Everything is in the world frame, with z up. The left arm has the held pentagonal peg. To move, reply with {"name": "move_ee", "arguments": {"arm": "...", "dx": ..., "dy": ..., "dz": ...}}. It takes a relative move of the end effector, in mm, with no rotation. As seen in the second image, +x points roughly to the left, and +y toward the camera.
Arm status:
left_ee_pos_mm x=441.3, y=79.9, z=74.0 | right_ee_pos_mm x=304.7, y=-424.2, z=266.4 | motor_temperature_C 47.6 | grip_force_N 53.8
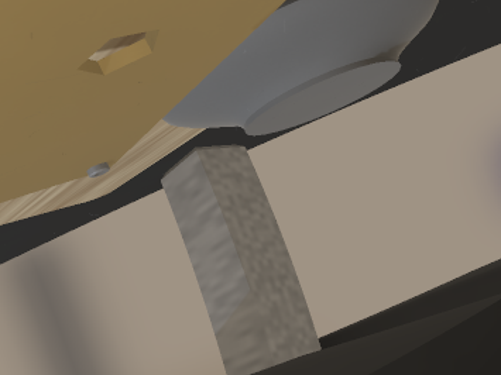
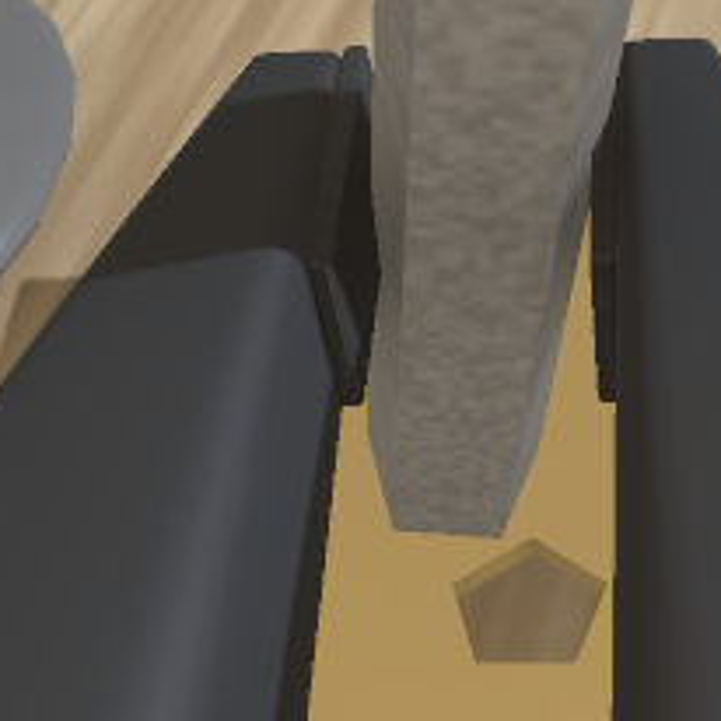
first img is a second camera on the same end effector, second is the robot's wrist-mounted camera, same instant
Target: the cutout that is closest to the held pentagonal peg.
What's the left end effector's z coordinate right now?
74.0
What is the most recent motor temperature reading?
47.6 C
